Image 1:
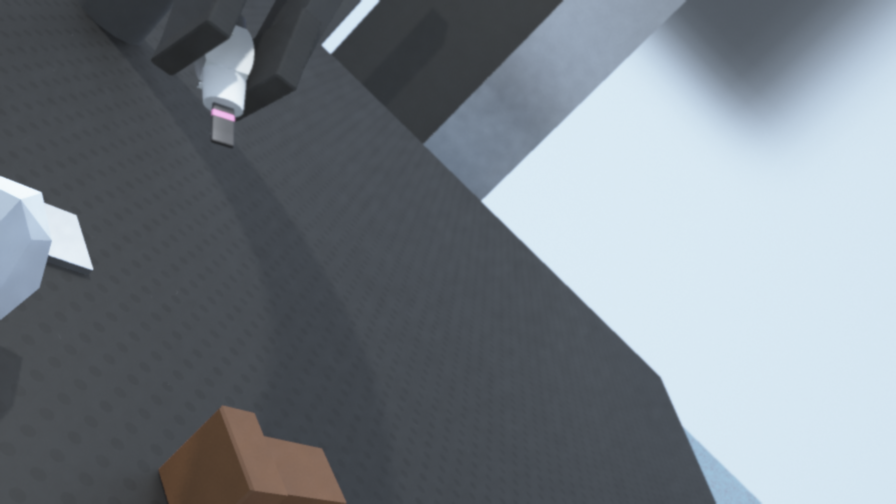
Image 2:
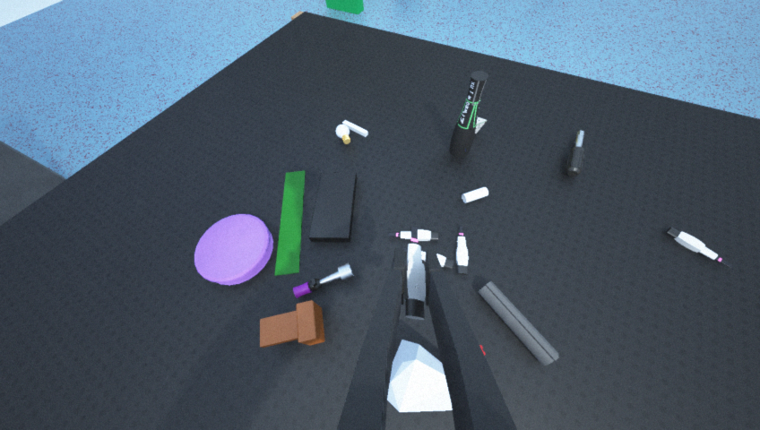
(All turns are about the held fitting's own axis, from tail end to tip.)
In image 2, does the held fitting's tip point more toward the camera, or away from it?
away

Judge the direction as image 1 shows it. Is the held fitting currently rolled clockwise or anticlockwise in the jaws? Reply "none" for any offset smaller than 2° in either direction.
anticlockwise

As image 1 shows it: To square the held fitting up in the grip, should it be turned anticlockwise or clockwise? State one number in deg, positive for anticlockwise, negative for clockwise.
-20
